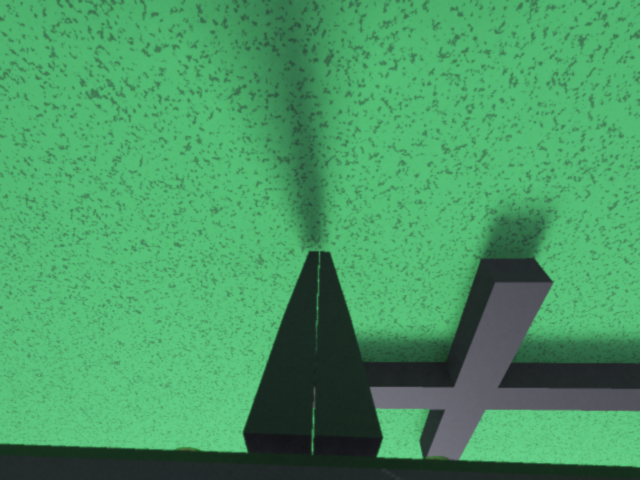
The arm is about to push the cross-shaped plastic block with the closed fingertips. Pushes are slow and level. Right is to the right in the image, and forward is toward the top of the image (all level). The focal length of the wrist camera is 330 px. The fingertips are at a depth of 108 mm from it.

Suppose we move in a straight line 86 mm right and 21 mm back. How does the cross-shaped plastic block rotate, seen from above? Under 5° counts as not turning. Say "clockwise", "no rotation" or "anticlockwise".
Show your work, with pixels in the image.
The push goes from (318, 270) to (556, 317).
In the image, it goes mostly right.
The center of mass is at (465, 386).
The push's line passes above the center of mass.
Pushing right, above the center of mass, turns it clockwise.
Answer: clockwise
